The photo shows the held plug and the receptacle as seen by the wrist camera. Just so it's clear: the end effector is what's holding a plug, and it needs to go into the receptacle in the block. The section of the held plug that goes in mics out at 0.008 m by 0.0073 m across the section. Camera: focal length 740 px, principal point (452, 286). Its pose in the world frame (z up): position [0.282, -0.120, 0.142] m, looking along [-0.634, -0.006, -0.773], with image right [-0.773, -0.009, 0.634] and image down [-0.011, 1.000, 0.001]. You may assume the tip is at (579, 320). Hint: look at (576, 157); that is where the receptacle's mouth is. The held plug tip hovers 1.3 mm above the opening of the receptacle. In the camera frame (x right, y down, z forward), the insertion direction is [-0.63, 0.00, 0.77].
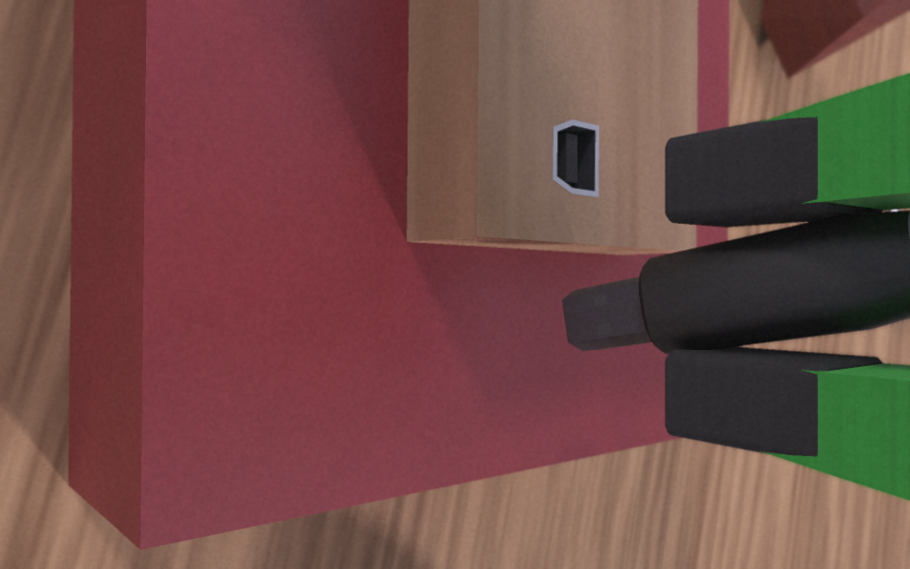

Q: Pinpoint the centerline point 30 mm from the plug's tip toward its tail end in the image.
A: (822, 278)

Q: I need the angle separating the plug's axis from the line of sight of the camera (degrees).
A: 57°

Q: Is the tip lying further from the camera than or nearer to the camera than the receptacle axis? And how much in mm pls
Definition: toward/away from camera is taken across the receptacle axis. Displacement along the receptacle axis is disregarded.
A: Nearer, 2.5 mm

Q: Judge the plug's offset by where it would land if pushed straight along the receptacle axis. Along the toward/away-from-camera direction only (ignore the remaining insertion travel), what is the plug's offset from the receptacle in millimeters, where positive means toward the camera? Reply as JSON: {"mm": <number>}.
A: {"mm": 2.5}

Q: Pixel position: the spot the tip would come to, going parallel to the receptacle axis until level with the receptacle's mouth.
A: (572, 320)

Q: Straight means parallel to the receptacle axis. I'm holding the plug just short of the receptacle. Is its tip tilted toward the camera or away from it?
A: Toward the camera.

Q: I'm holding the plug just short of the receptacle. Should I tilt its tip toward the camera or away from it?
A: Away from the camera.

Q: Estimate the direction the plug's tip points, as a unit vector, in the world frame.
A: [0.13, 0.18, -0.98]

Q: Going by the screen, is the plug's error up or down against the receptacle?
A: The error is down on the screen.

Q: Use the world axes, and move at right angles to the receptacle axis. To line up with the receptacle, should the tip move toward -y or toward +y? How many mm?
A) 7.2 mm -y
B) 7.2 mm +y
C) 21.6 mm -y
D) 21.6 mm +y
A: C

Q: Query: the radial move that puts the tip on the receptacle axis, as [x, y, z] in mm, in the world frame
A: [-0.5, -21.6, 0.0]

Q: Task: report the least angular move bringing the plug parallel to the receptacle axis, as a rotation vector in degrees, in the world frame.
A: [-10, 7, 0]

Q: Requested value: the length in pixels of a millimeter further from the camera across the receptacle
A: 5.0
